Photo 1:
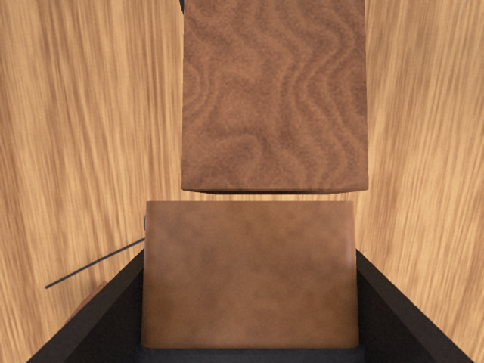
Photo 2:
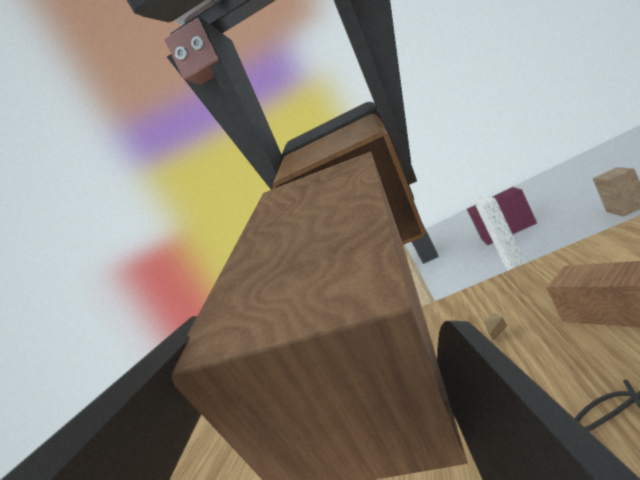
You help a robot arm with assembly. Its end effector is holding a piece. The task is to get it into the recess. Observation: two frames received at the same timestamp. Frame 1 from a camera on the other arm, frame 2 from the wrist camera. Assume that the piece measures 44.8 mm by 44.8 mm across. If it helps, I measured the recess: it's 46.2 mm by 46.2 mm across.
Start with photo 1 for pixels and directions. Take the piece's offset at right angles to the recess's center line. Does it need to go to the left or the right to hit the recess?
left

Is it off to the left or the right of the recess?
right

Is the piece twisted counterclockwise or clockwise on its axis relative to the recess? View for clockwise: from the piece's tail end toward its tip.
Clockwise

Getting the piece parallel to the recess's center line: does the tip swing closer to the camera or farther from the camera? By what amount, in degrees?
Closer, 2°

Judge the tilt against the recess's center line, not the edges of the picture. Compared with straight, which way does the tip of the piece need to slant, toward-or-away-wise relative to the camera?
Toward the camera

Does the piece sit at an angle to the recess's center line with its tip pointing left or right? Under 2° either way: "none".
none

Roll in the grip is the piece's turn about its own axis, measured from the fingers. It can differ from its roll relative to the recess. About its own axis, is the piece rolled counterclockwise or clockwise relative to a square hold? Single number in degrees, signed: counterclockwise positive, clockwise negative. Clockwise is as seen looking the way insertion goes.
23

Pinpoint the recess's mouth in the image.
[249, 204]

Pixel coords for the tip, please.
[271, 193]

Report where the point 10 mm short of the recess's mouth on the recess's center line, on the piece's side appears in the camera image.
[249, 173]

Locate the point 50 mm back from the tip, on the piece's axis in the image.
[271, 43]

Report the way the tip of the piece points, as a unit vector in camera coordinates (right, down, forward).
[0.00, 1.00, -0.05]

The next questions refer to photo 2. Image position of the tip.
[336, 221]

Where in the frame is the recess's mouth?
[351, 211]

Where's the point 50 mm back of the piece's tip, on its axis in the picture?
[333, 298]

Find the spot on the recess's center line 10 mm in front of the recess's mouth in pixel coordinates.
[352, 222]

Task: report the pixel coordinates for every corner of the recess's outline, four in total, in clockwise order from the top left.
[275, 186], [383, 135], [422, 233], [326, 270]

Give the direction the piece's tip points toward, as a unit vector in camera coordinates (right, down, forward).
[0.03, -0.51, 0.86]

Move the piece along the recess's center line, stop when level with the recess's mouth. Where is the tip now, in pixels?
[336, 217]

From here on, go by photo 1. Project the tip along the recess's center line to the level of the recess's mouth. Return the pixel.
[271, 204]
